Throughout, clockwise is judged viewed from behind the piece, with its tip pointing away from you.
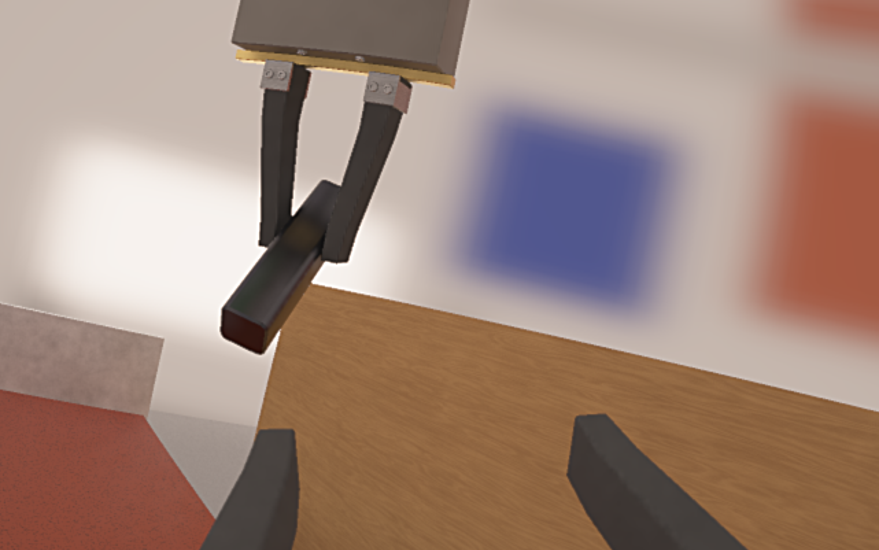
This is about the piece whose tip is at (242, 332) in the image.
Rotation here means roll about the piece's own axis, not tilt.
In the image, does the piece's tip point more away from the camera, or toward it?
Toward

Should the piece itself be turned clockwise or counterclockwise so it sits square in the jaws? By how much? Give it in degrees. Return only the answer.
Clockwise, 15°
